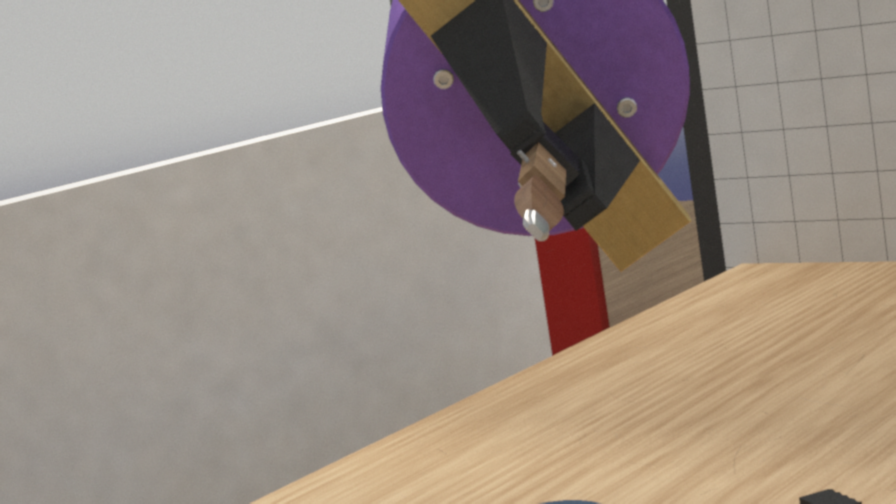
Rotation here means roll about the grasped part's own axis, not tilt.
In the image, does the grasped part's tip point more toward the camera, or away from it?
Toward

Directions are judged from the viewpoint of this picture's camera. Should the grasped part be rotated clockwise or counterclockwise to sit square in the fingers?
Clockwise

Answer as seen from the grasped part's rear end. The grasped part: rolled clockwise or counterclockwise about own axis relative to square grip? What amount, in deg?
7° clockwise

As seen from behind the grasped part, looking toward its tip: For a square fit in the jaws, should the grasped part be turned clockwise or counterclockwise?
Counterclockwise

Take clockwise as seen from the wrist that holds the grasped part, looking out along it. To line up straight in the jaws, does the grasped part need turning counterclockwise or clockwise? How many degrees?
7° counterclockwise
